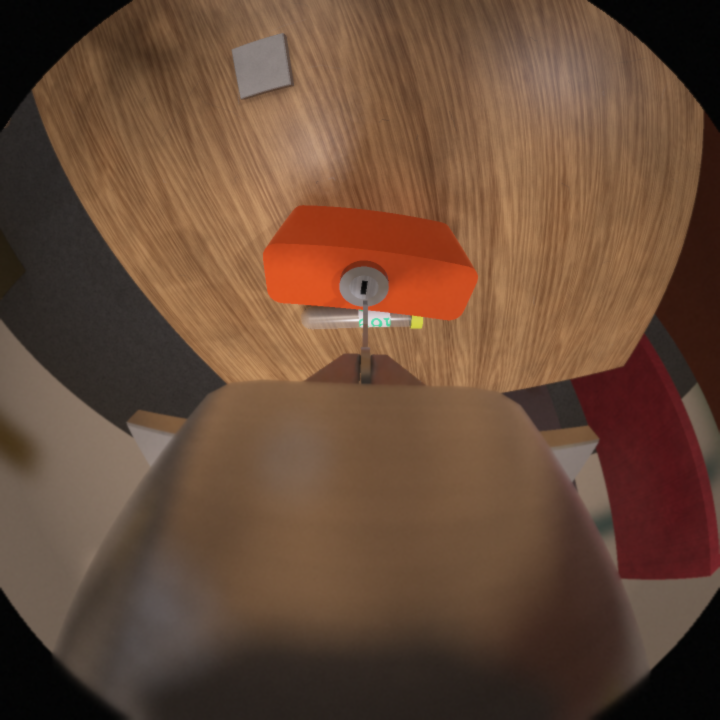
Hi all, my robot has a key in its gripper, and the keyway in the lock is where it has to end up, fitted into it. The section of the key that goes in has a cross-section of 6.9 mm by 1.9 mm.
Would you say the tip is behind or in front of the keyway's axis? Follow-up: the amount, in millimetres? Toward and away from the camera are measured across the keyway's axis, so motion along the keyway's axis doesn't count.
behind, 3 mm
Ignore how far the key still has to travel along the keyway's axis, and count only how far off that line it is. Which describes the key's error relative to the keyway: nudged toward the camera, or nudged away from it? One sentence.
It's nudged away from the camera.
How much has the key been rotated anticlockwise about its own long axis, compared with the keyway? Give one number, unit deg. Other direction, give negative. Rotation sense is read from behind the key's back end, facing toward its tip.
6
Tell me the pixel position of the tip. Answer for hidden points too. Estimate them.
[365, 302]
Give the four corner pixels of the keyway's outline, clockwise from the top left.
[362, 280], [367, 281], [365, 294], [360, 294]
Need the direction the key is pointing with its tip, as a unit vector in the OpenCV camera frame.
[0.02, -0.77, 0.63]
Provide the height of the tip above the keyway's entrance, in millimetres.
6 mm
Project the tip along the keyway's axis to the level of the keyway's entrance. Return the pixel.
[365, 293]
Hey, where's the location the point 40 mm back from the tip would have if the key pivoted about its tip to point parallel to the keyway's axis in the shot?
[363, 377]
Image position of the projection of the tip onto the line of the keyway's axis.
[363, 295]
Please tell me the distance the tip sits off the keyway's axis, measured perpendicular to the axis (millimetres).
4 mm
